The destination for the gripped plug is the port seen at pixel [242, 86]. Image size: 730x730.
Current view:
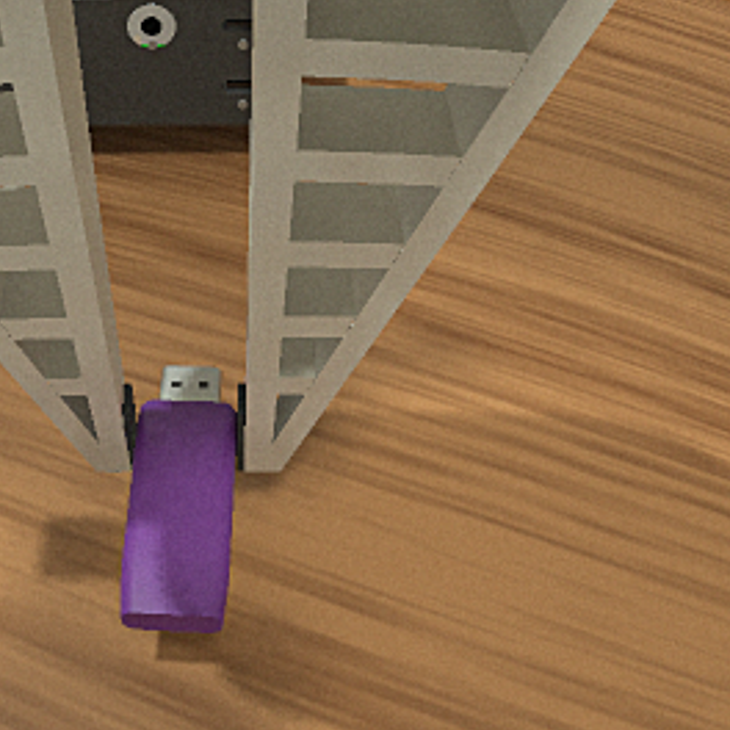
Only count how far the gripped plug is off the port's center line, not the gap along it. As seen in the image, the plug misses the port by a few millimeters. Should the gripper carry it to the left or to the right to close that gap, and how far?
To the right, 6 mm
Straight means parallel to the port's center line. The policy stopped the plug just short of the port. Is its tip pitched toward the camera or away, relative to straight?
Its tip is pitched toward the camera.
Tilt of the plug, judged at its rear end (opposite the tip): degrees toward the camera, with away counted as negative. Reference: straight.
-10°
